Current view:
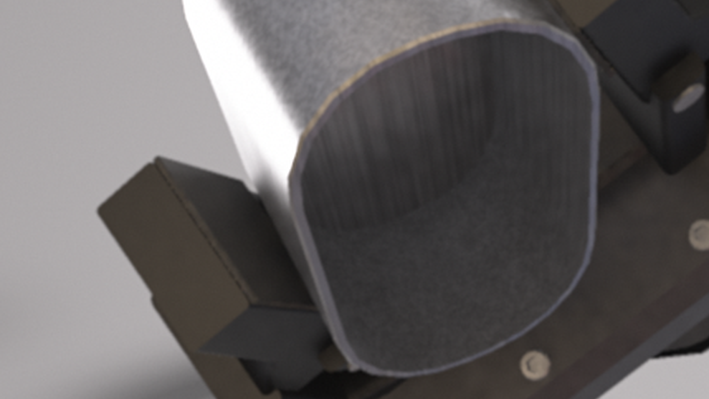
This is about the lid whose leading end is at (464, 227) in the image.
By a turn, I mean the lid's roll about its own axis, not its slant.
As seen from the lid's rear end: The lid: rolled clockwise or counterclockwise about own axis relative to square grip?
counterclockwise
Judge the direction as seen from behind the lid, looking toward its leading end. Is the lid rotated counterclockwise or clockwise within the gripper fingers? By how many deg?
counterclockwise, 30°
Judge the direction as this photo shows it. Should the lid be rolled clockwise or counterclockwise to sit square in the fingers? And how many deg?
counterclockwise, 30°
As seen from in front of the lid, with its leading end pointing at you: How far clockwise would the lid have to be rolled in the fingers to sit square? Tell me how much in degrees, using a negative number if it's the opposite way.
-30
